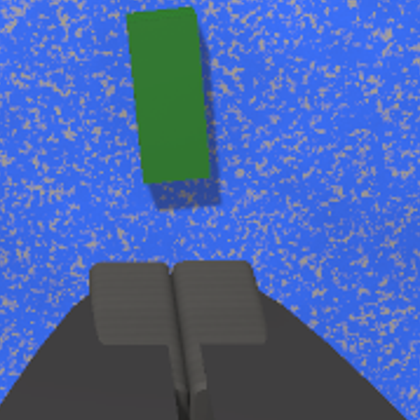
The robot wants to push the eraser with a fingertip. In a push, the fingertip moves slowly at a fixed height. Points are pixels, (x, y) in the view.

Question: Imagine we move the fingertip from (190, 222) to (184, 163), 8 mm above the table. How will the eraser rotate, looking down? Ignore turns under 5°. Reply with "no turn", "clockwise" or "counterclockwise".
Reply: no turn
